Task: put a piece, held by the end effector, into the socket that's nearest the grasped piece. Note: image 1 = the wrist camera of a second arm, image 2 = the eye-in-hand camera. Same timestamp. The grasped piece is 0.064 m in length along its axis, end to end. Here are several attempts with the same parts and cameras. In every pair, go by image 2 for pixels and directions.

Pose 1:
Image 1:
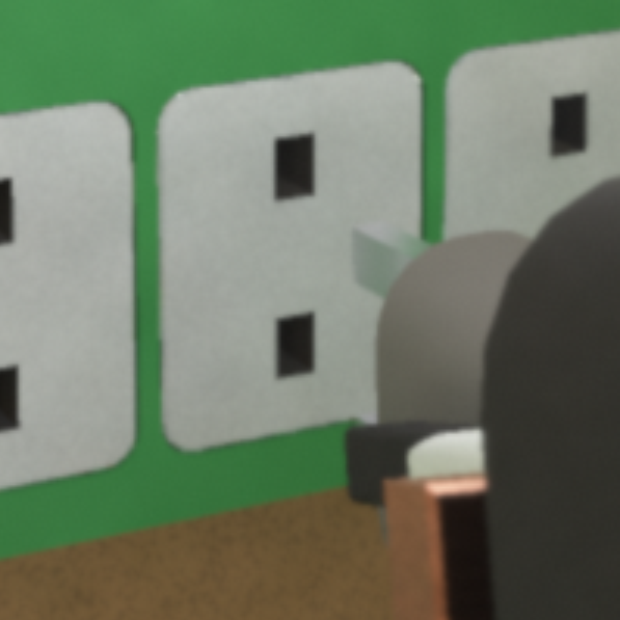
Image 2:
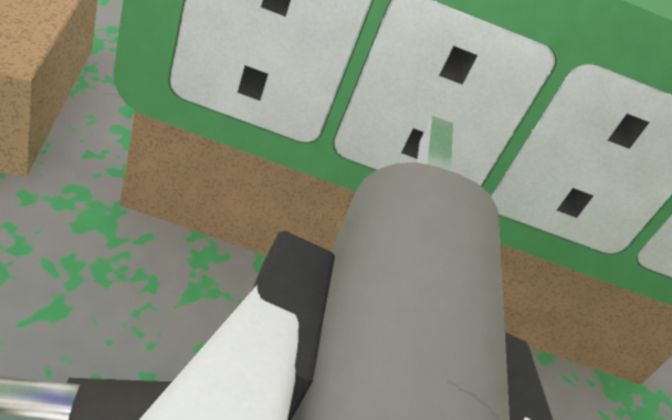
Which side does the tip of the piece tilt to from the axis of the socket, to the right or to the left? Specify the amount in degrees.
0 degrees
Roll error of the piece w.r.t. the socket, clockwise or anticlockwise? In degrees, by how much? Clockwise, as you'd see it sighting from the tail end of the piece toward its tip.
anticlockwise, 2 degrees
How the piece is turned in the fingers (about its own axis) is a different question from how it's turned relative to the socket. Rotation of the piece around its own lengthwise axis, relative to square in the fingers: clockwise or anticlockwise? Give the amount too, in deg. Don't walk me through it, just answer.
anticlockwise, 7 degrees
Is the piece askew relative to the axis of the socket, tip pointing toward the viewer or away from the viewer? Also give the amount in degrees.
0 degrees
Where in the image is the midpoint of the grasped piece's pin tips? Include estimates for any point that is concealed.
x=415, y=174
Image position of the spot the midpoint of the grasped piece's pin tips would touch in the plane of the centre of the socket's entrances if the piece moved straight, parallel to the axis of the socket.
x=422, y=119

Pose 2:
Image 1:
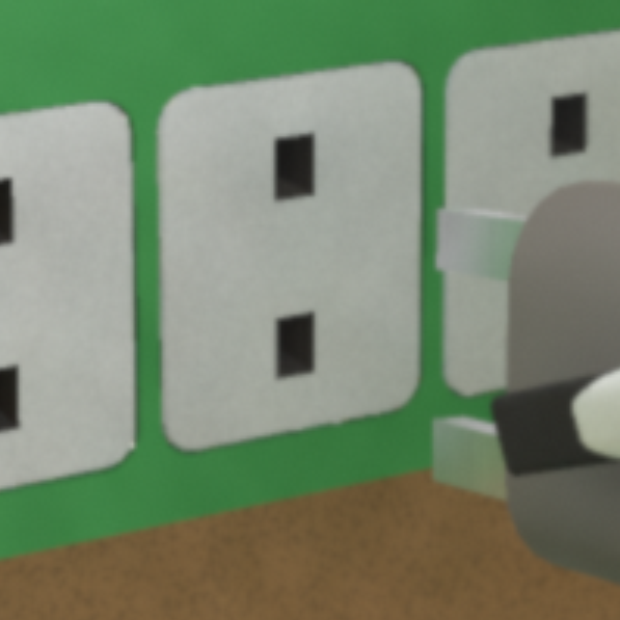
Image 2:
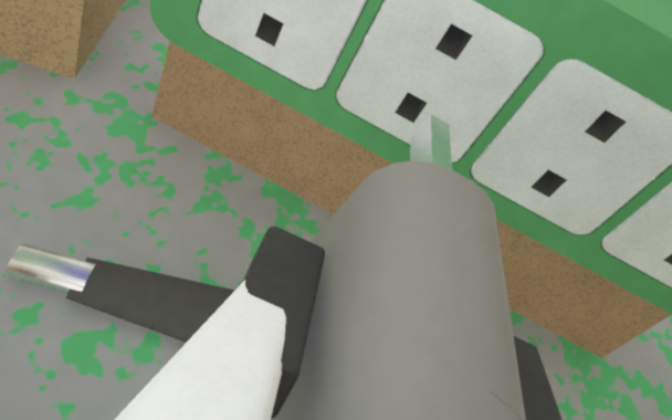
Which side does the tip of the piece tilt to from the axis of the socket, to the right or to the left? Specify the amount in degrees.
left, 12 degrees
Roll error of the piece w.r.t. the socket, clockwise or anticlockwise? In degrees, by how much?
clockwise, 8 degrees
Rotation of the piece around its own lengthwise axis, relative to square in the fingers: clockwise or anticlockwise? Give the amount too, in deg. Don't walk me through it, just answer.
clockwise, 8 degrees
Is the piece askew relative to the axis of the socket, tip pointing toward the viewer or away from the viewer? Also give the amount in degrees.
away, 7 degrees
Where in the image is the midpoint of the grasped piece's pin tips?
x=395, y=167
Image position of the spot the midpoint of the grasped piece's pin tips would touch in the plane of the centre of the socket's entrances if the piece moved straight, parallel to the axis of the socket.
x=431, y=76

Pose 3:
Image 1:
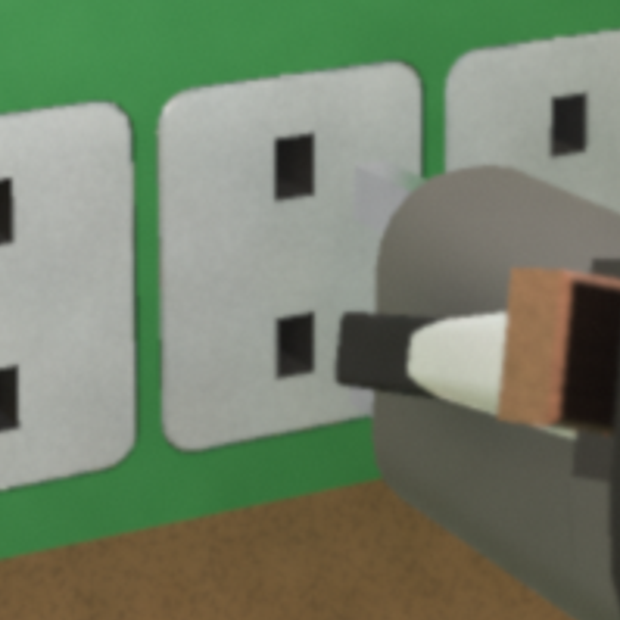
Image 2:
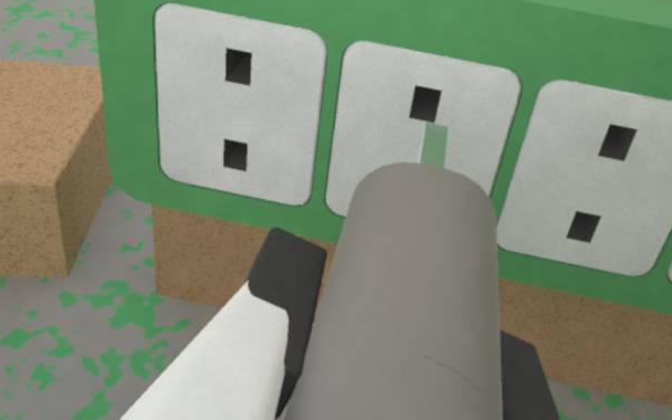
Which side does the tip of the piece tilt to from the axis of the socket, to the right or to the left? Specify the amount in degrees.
0 degrees
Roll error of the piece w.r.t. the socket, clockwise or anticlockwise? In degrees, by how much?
clockwise, 1 degree
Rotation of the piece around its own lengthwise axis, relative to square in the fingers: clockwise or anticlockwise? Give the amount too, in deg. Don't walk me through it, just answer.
anticlockwise, 17 degrees
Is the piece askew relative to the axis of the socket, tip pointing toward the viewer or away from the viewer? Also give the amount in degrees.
0 degrees
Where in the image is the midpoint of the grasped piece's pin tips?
x=422, y=184
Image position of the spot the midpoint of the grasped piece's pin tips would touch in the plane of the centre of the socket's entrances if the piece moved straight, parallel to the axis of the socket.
x=427, y=151

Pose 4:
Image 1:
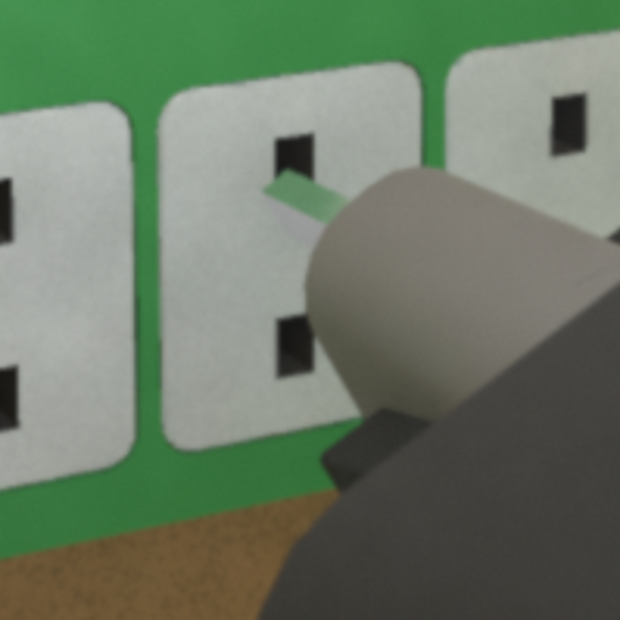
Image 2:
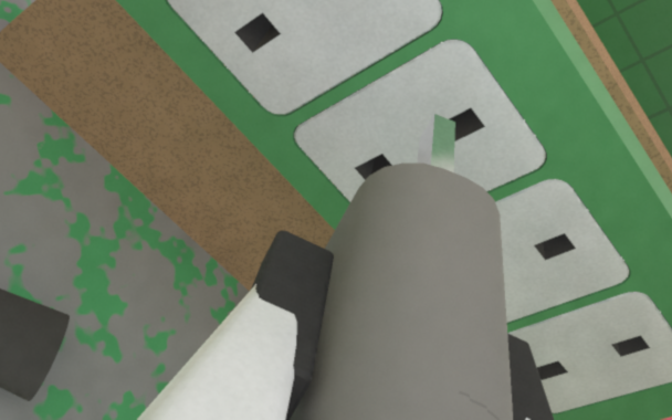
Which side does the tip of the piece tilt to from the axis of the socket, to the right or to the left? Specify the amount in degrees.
left, 1 degree
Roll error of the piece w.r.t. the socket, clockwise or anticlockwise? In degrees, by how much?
anticlockwise, 30 degrees
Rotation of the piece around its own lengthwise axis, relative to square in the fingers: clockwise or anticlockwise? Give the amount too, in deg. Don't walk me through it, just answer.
anticlockwise, 2 degrees
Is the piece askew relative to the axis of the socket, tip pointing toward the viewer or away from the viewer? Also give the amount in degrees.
toward, 2 degrees
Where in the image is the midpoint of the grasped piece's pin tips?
x=411, y=170
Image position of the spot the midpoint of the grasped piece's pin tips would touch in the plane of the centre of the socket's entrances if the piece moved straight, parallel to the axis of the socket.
x=417, y=133

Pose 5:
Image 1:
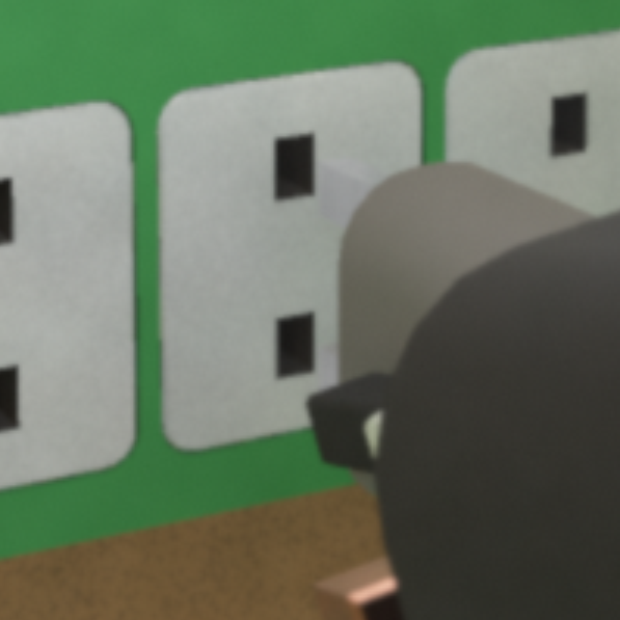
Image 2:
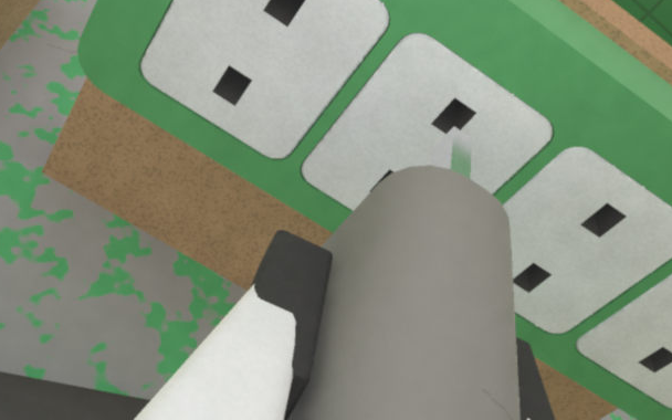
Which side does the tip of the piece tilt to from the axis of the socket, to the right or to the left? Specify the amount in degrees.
0 degrees
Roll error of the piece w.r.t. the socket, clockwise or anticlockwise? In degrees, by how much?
0 degrees
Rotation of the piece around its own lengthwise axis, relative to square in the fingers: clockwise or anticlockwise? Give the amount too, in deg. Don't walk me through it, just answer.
clockwise, 8 degrees
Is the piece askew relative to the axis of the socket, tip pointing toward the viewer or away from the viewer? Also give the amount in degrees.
0 degrees
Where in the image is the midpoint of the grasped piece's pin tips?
x=416, y=178
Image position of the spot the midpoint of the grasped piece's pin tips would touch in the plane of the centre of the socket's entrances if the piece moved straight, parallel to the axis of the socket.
x=420, y=154

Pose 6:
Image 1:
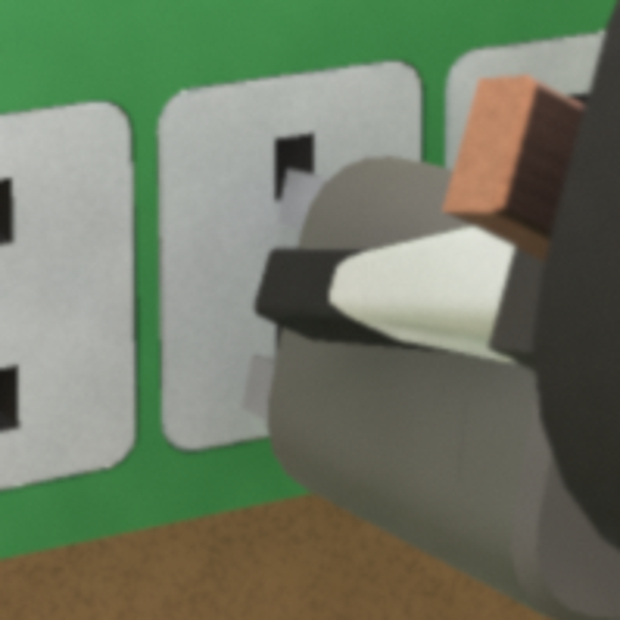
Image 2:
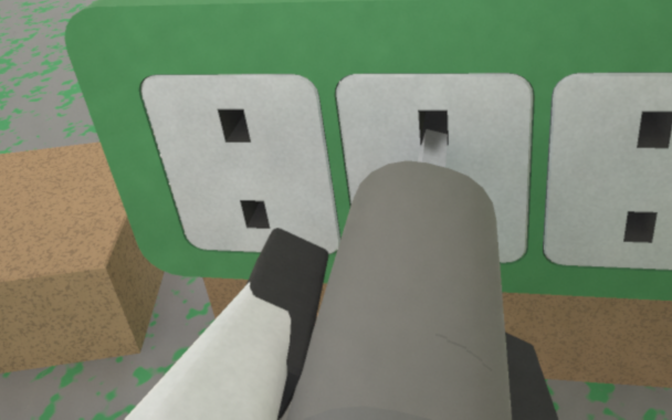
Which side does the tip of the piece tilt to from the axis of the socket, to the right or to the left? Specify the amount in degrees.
left, 1 degree
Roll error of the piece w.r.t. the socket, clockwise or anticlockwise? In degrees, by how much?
clockwise, 16 degrees
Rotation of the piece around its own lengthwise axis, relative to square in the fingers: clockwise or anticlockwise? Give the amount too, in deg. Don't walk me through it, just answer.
anticlockwise, 14 degrees
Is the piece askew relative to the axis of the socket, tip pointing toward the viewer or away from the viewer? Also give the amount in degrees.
away, 6 degrees
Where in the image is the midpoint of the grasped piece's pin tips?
x=418, y=193
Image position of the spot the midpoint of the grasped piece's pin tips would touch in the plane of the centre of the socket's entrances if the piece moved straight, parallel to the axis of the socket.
x=419, y=188
